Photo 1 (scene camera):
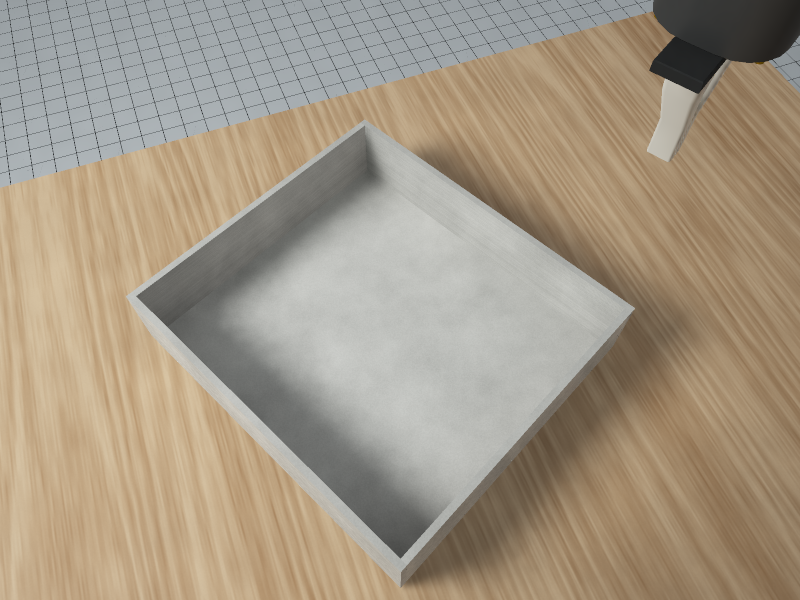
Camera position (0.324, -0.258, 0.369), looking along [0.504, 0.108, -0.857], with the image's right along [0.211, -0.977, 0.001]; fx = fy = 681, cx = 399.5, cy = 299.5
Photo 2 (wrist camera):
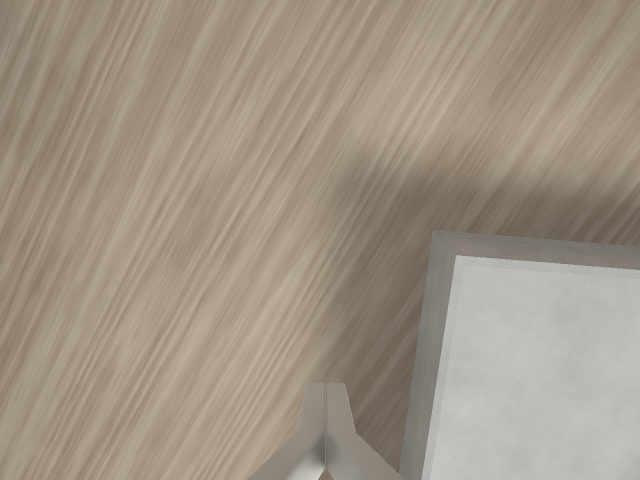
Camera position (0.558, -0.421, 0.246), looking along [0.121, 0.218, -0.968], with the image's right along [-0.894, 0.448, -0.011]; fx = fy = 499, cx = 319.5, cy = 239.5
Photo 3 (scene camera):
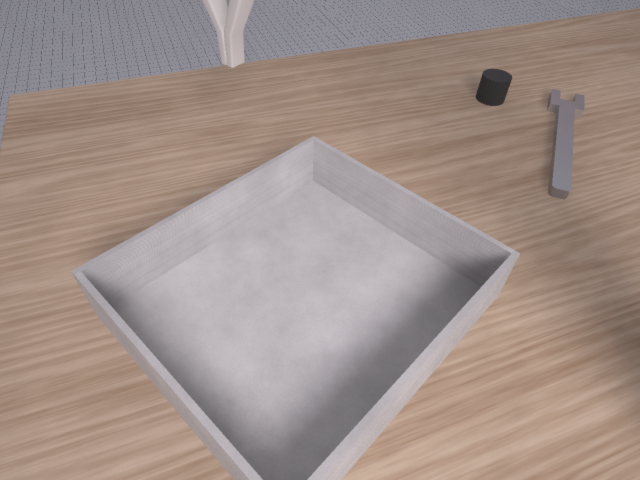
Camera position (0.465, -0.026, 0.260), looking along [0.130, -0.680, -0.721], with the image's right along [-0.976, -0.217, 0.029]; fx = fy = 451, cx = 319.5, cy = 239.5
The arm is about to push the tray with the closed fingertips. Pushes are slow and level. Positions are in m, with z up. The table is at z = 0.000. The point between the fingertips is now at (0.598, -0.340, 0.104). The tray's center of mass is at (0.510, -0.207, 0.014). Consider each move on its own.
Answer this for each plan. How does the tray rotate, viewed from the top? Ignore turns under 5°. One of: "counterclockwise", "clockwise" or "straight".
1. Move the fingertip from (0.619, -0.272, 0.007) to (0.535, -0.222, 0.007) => straight
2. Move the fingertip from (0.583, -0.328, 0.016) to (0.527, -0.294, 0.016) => clockwise
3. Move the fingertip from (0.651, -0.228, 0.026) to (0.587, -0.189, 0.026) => counterclockwise
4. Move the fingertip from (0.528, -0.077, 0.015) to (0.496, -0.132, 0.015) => counterclockwise
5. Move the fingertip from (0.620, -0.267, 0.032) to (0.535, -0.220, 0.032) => straight
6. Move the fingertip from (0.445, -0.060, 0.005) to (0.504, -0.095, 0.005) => clockwise
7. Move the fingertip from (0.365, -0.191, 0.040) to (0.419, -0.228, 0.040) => counterclockwise
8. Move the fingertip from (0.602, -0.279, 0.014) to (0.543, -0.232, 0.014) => straight
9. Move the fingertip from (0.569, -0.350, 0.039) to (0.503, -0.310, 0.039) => clockwise
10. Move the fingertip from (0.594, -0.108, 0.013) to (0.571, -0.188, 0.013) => clockwise
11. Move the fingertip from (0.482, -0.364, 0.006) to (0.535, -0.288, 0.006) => counterclockwise
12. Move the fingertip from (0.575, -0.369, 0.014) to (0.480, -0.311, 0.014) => clockwise
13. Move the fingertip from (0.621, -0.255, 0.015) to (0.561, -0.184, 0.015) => counterclockwise
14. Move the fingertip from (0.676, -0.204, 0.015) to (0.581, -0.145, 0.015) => counterclockwise
